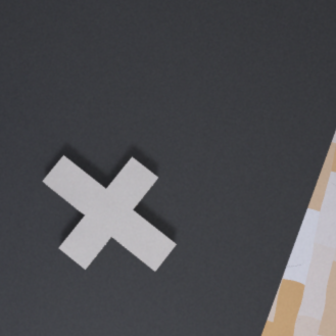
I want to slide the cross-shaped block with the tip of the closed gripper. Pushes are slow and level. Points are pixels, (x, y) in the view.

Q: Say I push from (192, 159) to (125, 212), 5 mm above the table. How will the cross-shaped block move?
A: It slides along with almost no turn.
